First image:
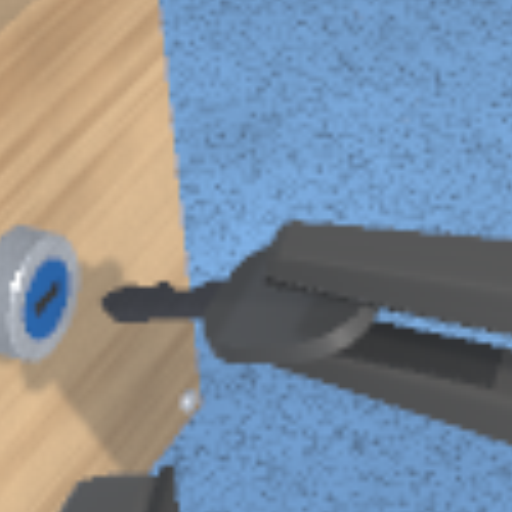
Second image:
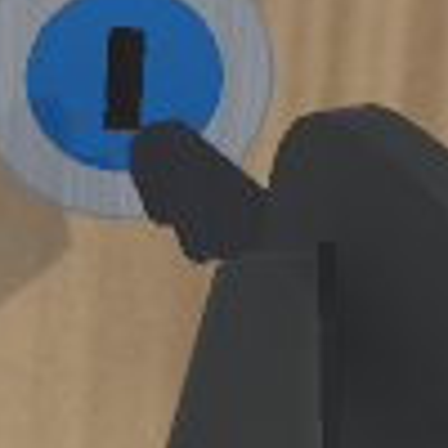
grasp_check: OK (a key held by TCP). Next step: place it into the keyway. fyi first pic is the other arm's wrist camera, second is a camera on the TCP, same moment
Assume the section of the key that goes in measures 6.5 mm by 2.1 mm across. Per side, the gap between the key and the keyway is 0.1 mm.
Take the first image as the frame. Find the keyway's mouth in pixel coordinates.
[46, 298]
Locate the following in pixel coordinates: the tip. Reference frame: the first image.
[105, 303]
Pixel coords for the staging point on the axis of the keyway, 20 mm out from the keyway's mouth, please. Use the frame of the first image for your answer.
[168, 330]
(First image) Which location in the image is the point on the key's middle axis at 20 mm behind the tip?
[220, 299]
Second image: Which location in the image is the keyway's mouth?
[124, 78]
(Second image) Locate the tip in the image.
[144, 153]
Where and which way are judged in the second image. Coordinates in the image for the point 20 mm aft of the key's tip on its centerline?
[286, 280]
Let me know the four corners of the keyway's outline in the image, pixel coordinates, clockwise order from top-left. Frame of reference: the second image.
[109, 26], [146, 28], [140, 129], [103, 128]
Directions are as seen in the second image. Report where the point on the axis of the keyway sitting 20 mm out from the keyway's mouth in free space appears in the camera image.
[154, 191]
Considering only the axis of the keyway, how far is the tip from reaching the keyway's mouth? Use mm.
8.9 mm
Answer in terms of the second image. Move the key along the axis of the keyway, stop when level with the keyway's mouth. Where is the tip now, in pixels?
[131, 105]
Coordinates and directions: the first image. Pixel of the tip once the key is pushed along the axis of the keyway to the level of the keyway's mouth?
[52, 289]
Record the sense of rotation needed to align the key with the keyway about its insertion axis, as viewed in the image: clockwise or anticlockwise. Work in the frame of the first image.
clockwise
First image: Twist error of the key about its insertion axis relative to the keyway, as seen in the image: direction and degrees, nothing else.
counterclockwise 4.5°
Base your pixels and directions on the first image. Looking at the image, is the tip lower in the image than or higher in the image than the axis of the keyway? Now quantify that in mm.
higher, 1.6 mm
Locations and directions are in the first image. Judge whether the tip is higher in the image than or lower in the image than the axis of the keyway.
higher
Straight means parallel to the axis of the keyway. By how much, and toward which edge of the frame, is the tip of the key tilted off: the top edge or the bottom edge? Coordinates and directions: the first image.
13.4° toward the bottom edge
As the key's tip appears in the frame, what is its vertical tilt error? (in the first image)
Tip tilted down
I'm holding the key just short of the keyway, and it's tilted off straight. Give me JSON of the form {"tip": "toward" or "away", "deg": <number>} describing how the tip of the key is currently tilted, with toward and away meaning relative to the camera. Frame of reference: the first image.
{"tip": "away", "deg": 11.5}
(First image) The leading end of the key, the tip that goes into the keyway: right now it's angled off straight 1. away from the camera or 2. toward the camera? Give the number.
1
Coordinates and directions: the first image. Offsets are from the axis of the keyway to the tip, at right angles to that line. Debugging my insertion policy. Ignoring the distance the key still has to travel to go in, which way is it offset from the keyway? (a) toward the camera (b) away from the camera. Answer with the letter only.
b
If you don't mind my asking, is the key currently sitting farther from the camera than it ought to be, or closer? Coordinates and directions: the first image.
farther
